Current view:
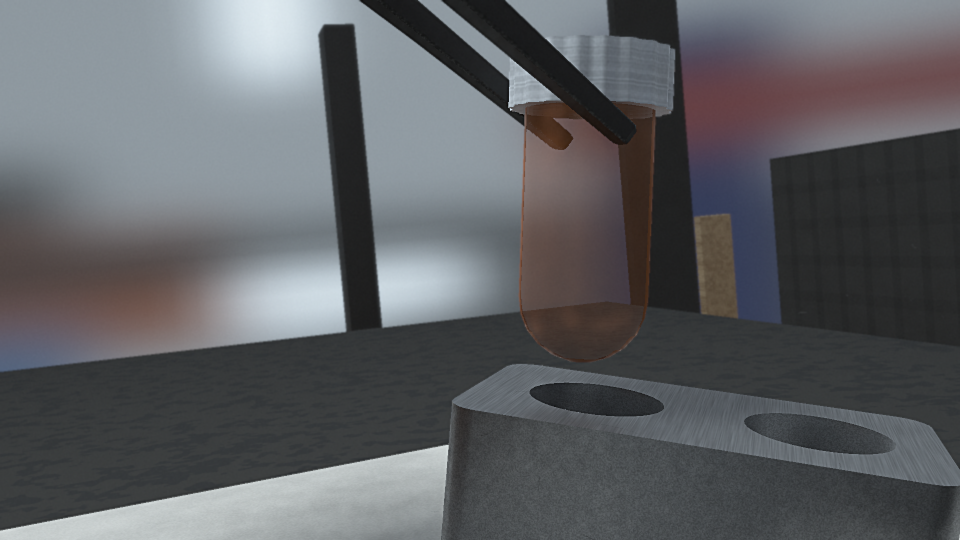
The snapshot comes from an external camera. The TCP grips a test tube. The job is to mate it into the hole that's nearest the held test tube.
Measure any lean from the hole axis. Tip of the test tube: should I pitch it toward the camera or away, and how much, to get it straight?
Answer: Away, 3°

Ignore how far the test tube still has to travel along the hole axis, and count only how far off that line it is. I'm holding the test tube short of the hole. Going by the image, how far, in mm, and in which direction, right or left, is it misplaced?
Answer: 4.3 mm, left

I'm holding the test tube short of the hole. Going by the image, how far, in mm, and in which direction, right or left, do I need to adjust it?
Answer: 4.3 mm, right

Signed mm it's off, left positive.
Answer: 4.3 mm

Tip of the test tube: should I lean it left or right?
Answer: Left.
